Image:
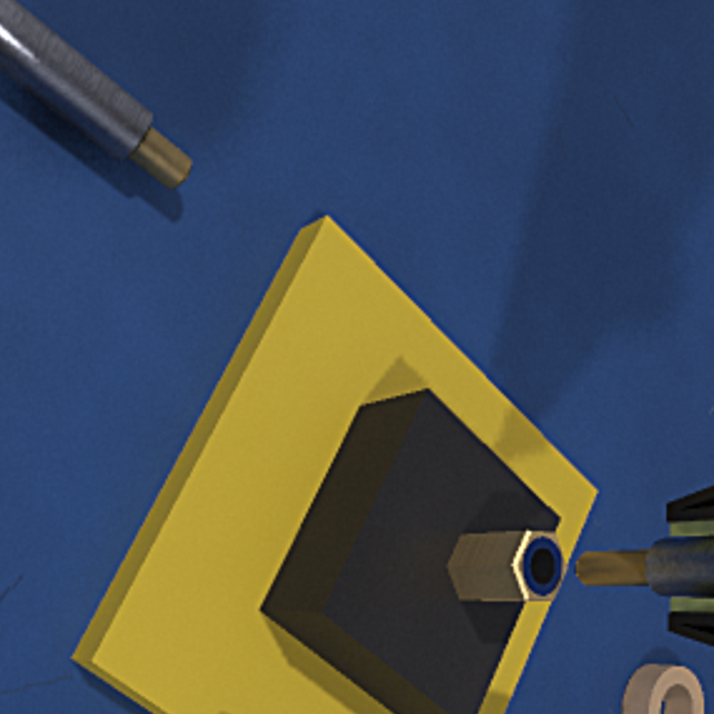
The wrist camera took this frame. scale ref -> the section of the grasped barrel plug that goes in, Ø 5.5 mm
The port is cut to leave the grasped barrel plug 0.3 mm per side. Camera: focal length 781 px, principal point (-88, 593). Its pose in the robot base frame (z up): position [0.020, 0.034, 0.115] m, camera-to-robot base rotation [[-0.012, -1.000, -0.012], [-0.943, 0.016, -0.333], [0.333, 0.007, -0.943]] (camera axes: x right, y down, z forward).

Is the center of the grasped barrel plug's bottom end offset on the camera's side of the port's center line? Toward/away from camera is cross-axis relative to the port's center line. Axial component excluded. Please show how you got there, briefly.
Tip at (584, 568), port at (542, 566)
Gap along the axis ≈ 4.3 mm
Pushed straight in, it lands at (553, 569)
Its miss has a component of 11.0 px away from the camera
Scale that way ≈ 4.16 px/mm
Offset = 11.0 / 4.16 = 2.6 mm
=> No
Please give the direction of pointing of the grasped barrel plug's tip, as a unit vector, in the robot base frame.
[0.00, -0.09, -1.00]
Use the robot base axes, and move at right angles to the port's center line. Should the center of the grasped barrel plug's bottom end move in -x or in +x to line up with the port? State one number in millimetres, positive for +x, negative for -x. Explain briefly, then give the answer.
Move down in the image ≈ -0.6 mm, along [-1.00, -0.01, 0.00]
Move away from the camera ≈ -2.6 mm, along [0.01, -1.00, 0.00]
x: -0.6 × -1.0 + -2.6 × 0.01 = 0.6 mm
=> 0.6
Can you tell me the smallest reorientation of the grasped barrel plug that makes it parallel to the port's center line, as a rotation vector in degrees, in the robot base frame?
[5, 0, 0]
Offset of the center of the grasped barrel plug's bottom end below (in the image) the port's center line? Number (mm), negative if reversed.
0.6
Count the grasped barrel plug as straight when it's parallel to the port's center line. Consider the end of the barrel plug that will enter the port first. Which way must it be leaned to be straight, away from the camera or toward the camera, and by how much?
Toward the camera, 5°
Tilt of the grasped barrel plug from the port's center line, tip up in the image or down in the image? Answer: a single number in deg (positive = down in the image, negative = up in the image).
0
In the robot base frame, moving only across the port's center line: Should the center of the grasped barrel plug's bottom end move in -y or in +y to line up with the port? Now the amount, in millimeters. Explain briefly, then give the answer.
Move down in the image ≈ -0.6 mm, along [-1.00, -0.01, 0.00]
Move away from the camera ≈ -2.6 mm, along [0.01, -1.00, 0.00]
y: -0.6 × -0.01 + -2.6 × -1.0 = 2.6 mm
=> 2.6 mm +y
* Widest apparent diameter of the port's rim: 37 px
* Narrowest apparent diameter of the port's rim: 25 px
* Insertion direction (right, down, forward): [-0.33, -0.01, 0.94]
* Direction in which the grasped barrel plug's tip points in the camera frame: [-0.24, -0.01, 0.97]
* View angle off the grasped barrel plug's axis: 55°
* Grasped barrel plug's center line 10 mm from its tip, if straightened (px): (662, 567)
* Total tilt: 5°
